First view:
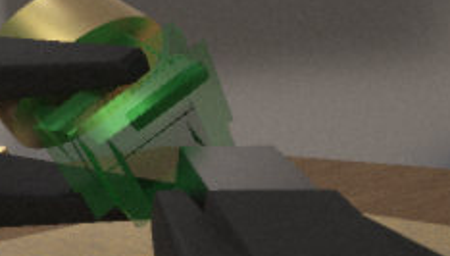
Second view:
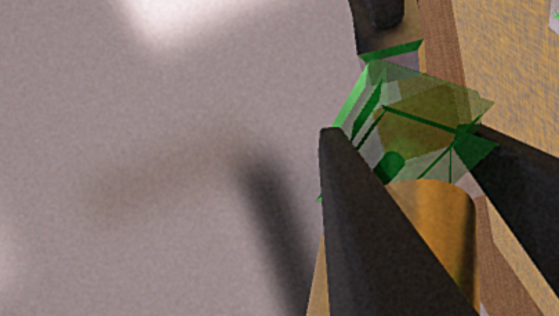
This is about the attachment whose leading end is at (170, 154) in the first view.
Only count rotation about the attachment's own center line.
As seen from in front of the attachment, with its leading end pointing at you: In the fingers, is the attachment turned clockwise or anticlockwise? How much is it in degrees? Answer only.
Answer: anticlockwise, 13°
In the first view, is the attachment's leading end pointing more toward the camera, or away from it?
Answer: toward
